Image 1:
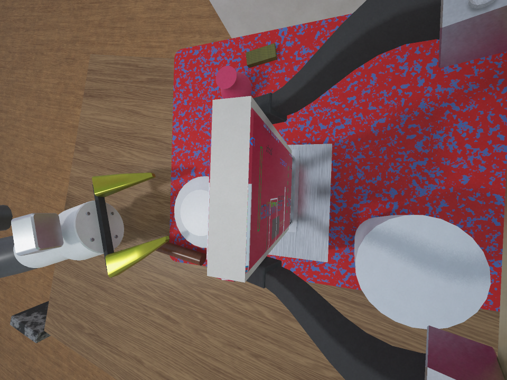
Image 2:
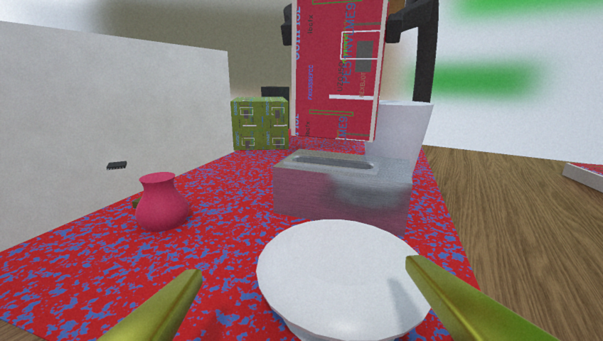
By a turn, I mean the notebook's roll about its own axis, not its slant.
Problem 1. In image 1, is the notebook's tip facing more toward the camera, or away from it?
Away
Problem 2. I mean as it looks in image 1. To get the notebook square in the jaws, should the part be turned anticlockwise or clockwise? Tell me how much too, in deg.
0°
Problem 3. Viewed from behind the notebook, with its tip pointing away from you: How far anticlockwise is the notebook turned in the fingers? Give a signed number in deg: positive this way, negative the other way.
0
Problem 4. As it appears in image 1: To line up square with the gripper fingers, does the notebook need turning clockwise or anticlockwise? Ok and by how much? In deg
0°
